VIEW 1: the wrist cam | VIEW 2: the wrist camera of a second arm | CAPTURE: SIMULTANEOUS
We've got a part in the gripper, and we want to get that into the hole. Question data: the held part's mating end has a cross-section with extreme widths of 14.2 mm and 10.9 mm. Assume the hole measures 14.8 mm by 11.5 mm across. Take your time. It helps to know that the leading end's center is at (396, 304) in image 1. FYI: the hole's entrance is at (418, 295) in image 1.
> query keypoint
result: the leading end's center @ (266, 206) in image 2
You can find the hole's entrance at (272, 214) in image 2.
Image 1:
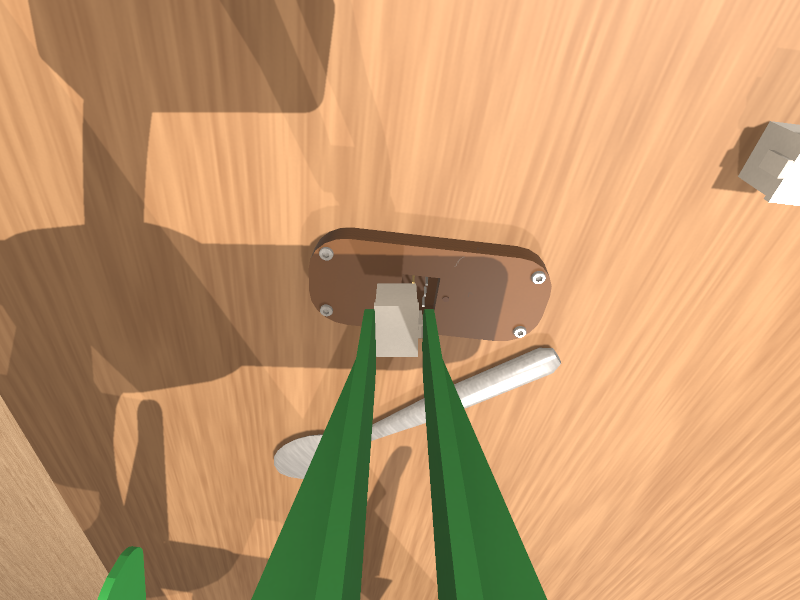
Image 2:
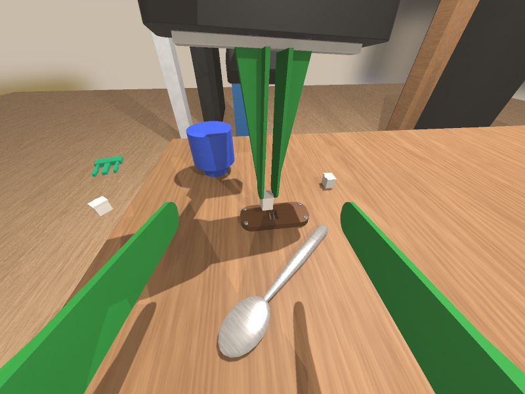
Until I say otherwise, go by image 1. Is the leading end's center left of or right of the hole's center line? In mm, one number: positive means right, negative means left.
-6
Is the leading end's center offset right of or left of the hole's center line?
left
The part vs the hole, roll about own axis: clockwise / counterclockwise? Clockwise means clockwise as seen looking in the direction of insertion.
counterclockwise
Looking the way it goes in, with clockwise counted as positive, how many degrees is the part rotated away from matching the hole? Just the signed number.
-5.8
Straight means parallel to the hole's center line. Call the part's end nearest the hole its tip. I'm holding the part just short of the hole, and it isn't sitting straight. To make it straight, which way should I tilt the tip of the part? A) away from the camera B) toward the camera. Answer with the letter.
B
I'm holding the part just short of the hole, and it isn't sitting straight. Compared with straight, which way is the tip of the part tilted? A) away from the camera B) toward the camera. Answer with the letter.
A
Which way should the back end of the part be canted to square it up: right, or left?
It should be canted left.
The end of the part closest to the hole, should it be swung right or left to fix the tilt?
It should be swung right.
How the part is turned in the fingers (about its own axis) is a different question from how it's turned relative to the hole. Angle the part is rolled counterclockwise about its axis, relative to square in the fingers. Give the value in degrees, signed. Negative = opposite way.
0.0
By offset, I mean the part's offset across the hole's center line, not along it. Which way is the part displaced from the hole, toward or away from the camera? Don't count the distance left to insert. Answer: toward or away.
toward
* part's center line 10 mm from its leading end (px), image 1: (396, 322)
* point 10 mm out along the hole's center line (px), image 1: (417, 315)
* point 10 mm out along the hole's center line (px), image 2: (272, 207)
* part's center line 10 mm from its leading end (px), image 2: (266, 198)
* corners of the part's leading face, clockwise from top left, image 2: (259, 203), (269, 202), (272, 209), (262, 210)
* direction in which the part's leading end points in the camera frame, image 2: [-0.02, 0.85, 0.52]
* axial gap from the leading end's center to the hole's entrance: 10 mm
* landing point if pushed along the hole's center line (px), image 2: (265, 213)
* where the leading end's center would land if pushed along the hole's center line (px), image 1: (398, 285)
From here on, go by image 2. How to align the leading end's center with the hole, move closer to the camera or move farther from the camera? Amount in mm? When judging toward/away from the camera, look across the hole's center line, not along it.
2 mm closer
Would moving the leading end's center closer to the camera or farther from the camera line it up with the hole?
closer
